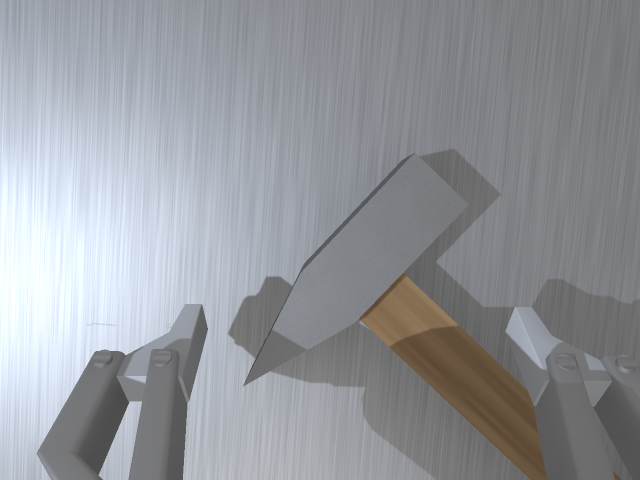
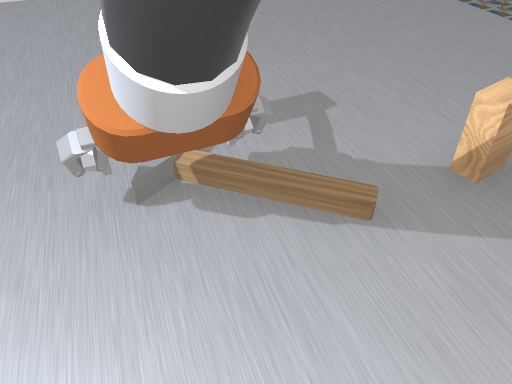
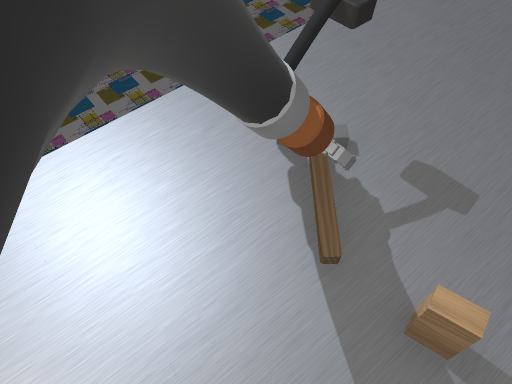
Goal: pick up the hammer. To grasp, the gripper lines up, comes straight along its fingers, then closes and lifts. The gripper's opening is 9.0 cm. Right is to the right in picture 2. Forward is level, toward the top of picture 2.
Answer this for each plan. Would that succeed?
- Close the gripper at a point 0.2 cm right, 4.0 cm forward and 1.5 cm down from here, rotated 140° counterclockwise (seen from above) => Yes
